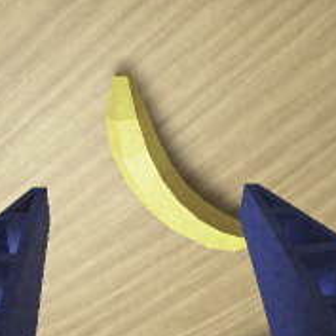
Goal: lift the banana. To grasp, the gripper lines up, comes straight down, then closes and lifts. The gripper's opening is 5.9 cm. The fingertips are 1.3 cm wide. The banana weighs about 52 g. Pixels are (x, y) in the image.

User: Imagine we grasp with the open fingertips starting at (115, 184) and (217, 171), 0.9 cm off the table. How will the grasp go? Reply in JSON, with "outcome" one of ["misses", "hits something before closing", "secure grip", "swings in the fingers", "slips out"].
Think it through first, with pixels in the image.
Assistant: Way in: clear.
The fingers overlap it by 1.5 cm from their tips.
Width at the pads: 3.5 cm
Once gripped, the pads press on it about 5° from head-on.
Weight: about 52 g
Center of mass: (174, 190), 1.5 cm horizontally from the middle of where it's gripped
The pads can hold that.
Answer: {"outcome": "secure grip"}
